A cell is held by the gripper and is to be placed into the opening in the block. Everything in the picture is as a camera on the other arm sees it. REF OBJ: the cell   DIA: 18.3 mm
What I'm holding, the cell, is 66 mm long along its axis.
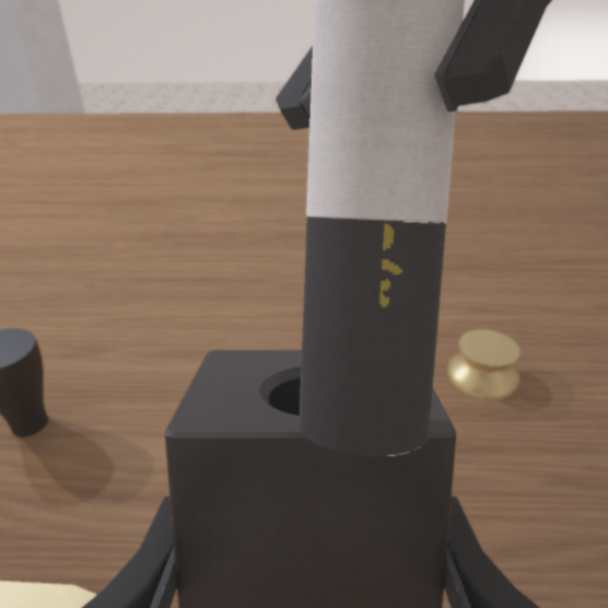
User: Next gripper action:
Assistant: Swing the cell's rear end 5° towards the camera, pivoting on its tip. Shift the cell 6.0 mm left and 17.0 mm away from the camera. Then push it straight in.
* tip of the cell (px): (363, 430)
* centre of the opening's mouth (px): (325, 388)
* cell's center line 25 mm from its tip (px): (373, 254)
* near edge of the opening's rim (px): (322, 414)
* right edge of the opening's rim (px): (382, 389)
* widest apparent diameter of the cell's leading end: 129 px
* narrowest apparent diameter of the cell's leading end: 50 px
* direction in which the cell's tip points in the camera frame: [-0.04, 0.98, 0.18]
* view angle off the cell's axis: 68°
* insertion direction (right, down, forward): [0.00, 0.96, 0.27]
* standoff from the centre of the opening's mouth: 1.2 mm
